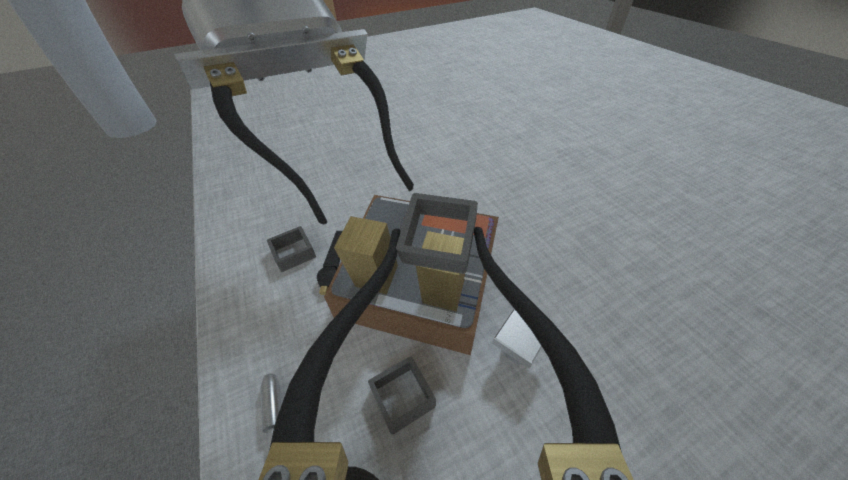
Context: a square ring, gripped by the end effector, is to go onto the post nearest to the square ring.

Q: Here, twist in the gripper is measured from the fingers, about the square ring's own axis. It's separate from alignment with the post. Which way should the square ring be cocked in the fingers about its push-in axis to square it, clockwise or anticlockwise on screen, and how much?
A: anticlockwise, 13°

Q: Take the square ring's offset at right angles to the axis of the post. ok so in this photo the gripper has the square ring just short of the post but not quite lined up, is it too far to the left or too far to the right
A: too far to the left

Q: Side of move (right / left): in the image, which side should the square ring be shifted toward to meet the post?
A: Right

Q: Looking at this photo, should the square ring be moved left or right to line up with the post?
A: It should be moved right.

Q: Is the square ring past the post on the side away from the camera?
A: No

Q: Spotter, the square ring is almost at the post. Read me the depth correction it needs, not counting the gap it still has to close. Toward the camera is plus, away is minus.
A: -5 mm

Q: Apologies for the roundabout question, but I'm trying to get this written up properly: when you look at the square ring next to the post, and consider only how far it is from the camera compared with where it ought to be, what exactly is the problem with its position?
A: It's too close to the camera

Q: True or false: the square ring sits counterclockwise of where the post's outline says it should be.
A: True.

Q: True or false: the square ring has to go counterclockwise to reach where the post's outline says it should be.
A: False.

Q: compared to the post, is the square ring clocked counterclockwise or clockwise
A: counterclockwise

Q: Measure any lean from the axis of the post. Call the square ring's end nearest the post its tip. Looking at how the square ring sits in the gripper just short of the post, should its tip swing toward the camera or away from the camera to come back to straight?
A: Its tip should swing 6° toward the camera.

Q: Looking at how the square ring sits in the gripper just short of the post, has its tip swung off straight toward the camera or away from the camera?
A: Its tip has swung 6° away from the camera.
